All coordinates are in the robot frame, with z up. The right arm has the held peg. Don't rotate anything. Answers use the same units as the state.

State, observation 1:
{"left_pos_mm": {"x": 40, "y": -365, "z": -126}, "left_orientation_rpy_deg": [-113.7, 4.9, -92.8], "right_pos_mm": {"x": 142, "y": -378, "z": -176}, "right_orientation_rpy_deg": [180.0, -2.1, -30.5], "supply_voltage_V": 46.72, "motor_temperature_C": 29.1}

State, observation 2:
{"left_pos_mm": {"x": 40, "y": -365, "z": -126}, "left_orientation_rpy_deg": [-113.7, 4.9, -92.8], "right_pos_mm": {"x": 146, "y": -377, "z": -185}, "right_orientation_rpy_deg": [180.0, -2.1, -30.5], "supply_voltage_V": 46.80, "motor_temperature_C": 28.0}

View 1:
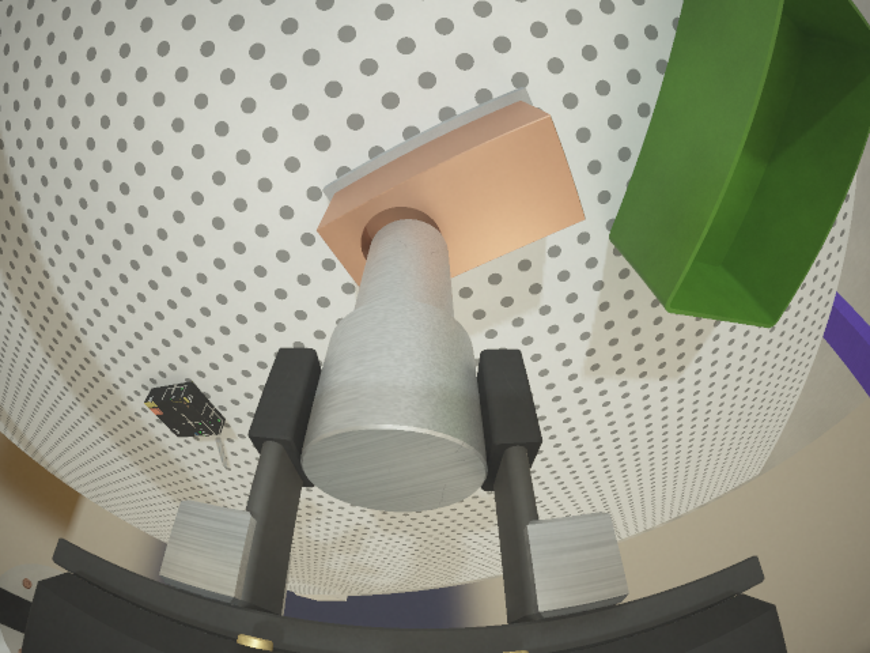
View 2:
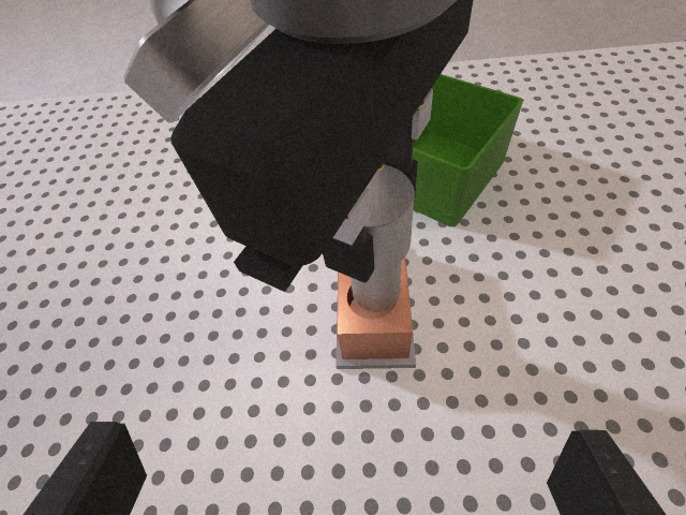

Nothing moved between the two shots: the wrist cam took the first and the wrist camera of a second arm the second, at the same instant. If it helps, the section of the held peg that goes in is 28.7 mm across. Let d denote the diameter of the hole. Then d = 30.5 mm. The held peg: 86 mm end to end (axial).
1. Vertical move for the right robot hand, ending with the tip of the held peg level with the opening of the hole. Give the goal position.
{"x": 146, "y": -377, "z": -190}
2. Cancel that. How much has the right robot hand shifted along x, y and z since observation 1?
{"x": 4, "y": 1, "z": -9}
